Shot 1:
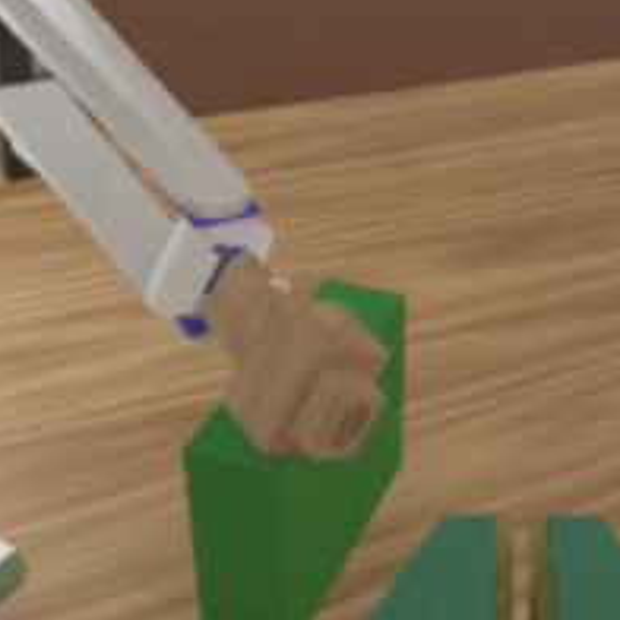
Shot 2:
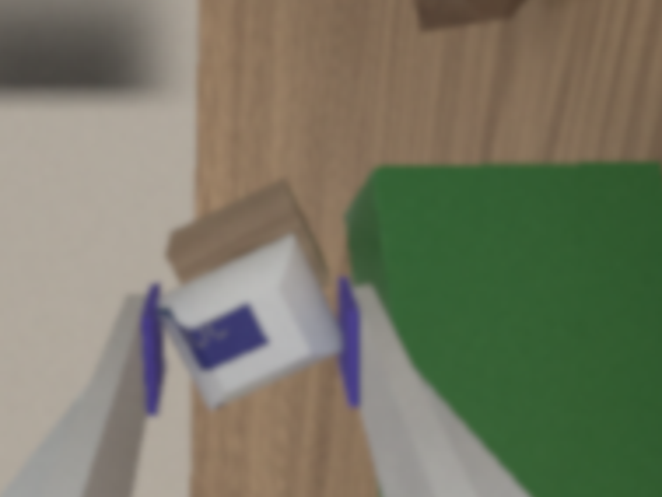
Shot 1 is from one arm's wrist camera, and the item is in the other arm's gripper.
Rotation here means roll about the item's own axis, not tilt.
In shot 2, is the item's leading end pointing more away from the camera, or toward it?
Away
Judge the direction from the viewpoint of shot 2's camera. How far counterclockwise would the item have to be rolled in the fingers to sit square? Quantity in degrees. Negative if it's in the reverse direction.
-24.0
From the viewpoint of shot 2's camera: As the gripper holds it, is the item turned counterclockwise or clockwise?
Counterclockwise
